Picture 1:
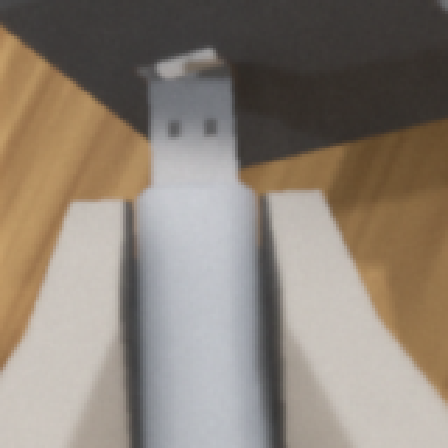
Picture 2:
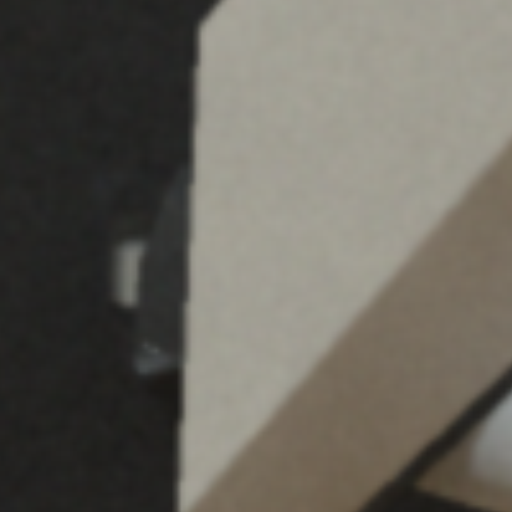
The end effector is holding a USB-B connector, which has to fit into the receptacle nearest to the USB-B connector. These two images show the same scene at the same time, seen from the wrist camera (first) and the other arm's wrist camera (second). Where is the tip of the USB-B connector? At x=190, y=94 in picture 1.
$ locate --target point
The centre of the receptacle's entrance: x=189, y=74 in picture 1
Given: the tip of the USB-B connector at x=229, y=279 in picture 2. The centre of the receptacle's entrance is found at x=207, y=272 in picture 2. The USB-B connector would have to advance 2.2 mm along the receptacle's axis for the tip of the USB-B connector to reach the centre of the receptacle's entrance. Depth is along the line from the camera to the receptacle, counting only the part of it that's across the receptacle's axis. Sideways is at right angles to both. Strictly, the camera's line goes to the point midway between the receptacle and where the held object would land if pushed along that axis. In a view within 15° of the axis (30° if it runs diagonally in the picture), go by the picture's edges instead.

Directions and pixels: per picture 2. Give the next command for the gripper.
Roll the USB-B connector 25.4° anticlockwise, as seen from its tail end. Then guide it straight in.
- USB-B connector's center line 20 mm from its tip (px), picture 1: x=199, y=283
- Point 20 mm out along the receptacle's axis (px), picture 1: x=200, y=261
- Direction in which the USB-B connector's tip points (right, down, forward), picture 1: [-0.03, -0.84, 0.54]
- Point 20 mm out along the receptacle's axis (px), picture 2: x=420, y=332
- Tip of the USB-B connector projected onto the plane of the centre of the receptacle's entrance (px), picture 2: x=207, y=273
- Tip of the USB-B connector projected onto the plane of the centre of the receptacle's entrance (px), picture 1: x=189, y=74
